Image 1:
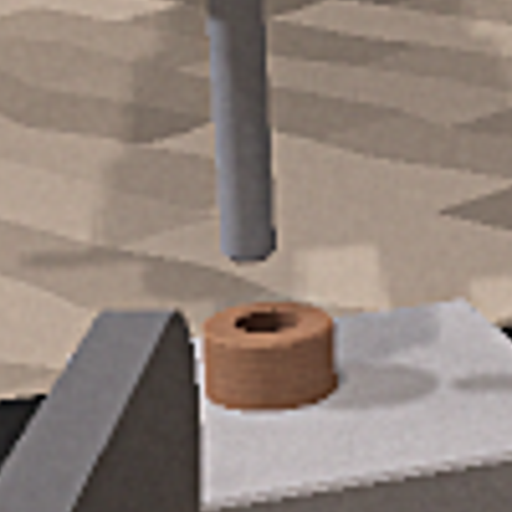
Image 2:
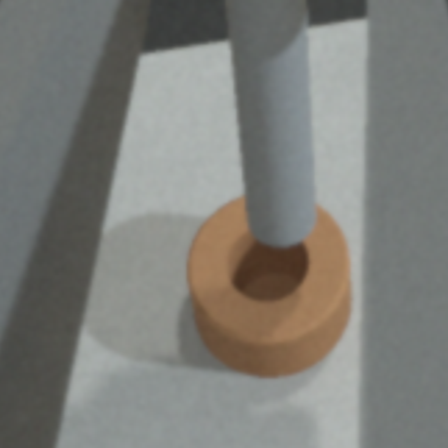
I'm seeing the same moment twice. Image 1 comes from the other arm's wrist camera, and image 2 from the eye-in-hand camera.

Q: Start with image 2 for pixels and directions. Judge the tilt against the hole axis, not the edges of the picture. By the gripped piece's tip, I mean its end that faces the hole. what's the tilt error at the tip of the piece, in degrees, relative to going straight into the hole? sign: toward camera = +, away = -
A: +7°

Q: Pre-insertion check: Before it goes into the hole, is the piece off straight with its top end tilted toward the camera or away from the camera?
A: Its top end is tilted 7° away from the camera.

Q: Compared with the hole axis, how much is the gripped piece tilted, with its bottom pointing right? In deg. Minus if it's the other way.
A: -1
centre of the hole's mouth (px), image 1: [267, 321]
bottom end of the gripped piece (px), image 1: [249, 255]
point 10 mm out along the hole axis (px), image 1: [262, 233]
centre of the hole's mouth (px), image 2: [268, 262]
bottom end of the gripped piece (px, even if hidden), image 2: [281, 221]
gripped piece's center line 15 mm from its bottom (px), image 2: [274, 111]
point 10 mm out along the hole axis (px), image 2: [261, 209]
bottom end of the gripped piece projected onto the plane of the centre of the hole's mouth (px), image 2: [286, 262]
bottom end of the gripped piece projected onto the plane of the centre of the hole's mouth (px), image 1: [253, 323]
